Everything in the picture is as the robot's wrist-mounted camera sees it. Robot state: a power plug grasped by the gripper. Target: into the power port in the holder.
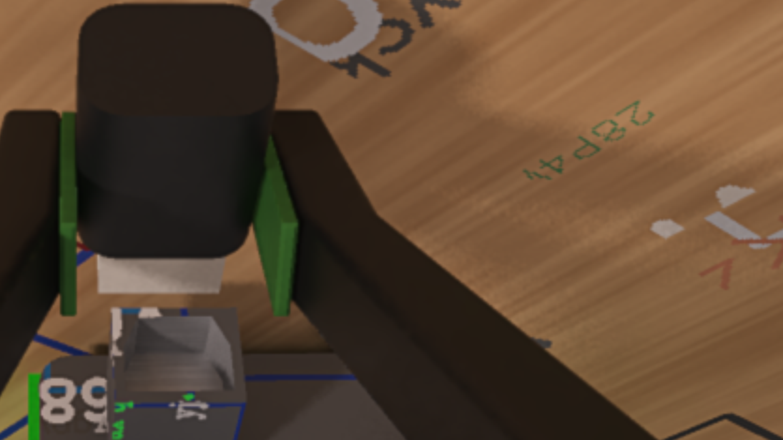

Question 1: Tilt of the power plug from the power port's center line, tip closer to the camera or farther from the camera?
Farther
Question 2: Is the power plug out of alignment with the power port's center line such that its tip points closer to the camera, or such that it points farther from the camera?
Farther
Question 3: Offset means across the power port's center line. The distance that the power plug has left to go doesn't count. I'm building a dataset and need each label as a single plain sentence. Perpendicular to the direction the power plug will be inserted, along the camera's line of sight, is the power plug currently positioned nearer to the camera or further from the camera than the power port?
It is positioned nearer to the camera.
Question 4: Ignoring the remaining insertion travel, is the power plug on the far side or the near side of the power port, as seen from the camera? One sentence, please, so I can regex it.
It is on the near side.
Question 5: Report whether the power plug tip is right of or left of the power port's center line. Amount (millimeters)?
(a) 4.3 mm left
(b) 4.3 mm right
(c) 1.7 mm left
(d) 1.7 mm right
a
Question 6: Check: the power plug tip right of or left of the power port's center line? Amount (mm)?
Left, 4.3 mm
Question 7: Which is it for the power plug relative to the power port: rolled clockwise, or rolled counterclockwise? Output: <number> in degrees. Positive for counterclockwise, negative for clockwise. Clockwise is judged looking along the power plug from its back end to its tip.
-1
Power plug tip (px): (156, 253)
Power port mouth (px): (177, 353)
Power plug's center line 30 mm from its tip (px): (172, 101)
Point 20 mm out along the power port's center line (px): (190, 271)
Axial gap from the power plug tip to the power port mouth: 26.1 mm
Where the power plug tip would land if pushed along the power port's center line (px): (144, 361)
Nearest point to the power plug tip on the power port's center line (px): (194, 244)
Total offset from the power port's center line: 4.8 mm
